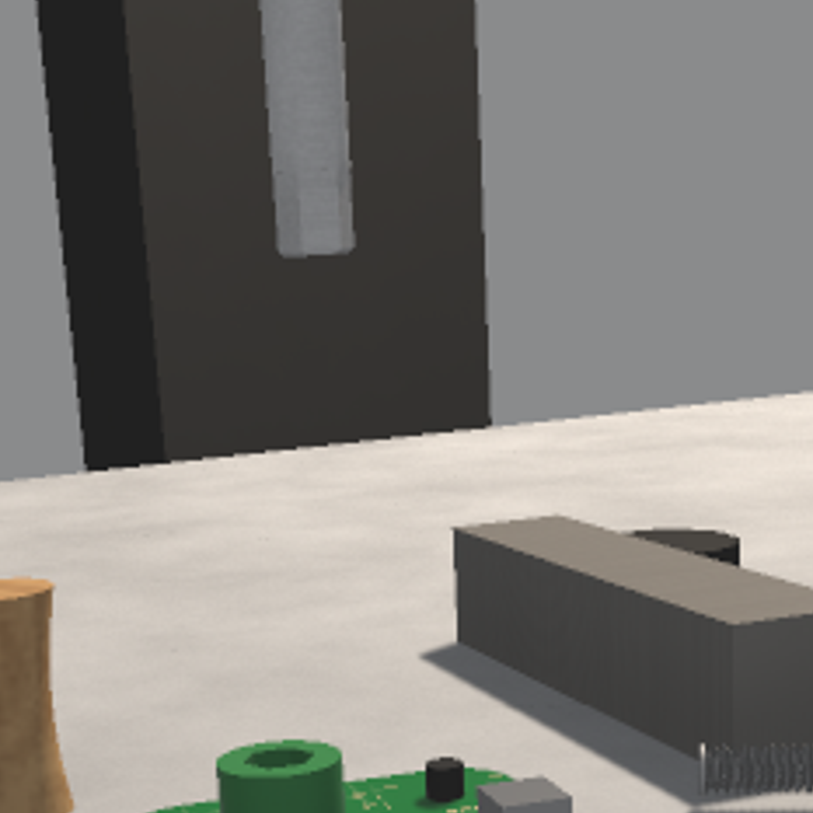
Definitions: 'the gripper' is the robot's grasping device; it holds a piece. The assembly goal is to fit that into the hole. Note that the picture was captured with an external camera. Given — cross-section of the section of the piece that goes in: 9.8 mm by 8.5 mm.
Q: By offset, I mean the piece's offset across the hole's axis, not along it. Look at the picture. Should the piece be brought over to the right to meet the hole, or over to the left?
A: left
